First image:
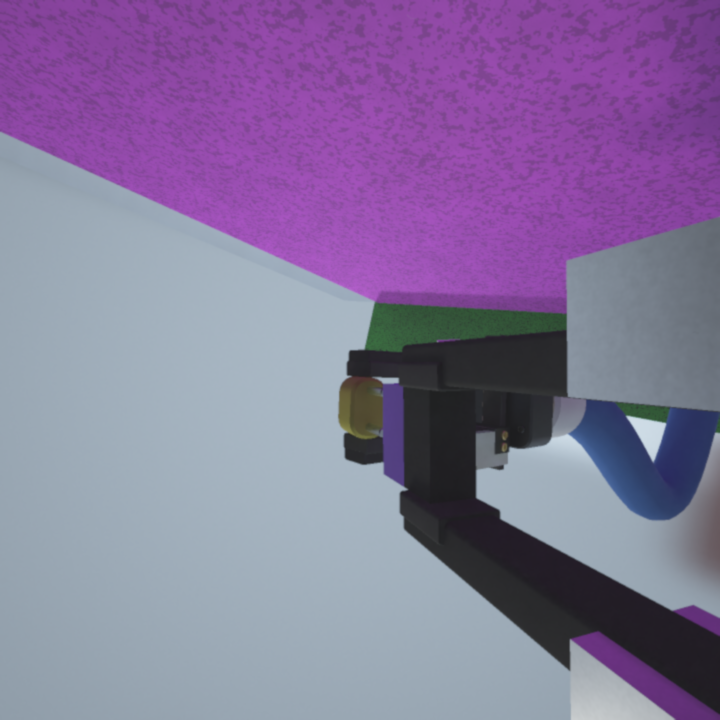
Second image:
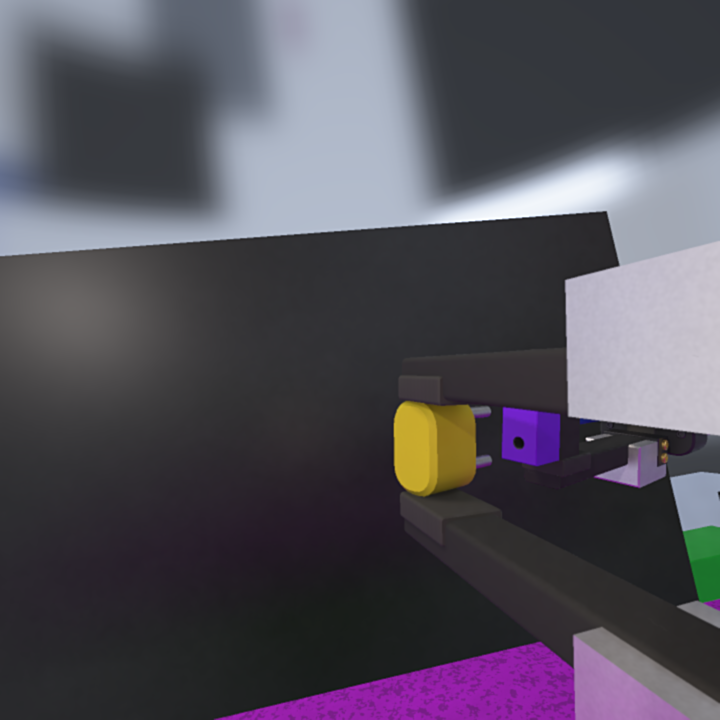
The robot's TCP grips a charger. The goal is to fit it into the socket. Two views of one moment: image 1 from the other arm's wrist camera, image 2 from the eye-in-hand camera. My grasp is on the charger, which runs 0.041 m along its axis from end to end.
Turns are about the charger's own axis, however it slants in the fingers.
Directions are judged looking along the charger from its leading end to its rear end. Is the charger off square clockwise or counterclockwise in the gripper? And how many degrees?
0 degrees

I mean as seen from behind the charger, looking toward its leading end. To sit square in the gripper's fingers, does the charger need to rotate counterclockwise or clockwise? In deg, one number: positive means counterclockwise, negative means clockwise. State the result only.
0

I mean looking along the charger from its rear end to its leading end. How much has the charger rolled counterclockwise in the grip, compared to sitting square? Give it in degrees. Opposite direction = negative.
0
